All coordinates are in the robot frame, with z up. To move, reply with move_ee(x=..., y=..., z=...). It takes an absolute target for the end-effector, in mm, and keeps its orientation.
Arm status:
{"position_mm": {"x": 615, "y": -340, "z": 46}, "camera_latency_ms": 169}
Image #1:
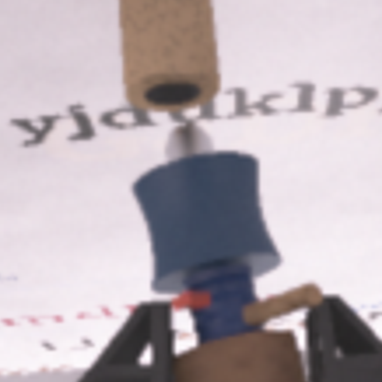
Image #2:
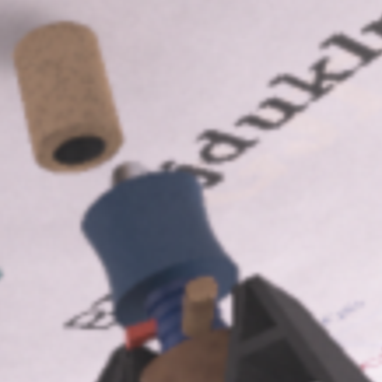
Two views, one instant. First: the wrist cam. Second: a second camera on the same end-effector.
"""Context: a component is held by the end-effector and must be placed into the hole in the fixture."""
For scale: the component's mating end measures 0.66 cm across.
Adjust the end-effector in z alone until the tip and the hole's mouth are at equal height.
move_ee(x=615, y=-340, z=44)
